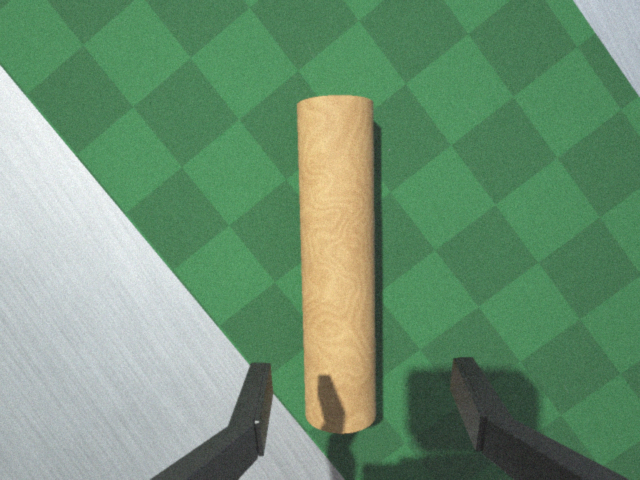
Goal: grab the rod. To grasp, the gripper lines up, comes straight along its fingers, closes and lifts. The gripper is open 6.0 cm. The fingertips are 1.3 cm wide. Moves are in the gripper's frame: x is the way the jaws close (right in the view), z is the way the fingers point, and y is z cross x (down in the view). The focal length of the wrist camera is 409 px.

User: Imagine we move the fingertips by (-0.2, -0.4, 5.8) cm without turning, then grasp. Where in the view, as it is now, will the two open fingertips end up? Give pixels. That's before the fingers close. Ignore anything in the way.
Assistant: (280, 286) and (409, 282)

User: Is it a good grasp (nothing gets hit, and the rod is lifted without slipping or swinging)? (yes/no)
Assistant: no
